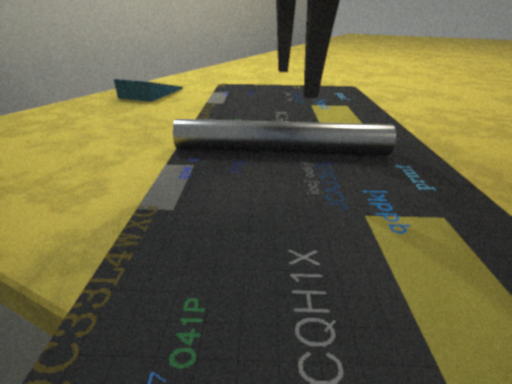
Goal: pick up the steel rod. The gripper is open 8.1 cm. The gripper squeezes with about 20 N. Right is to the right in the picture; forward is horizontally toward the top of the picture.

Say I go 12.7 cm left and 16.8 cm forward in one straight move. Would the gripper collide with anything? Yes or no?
No
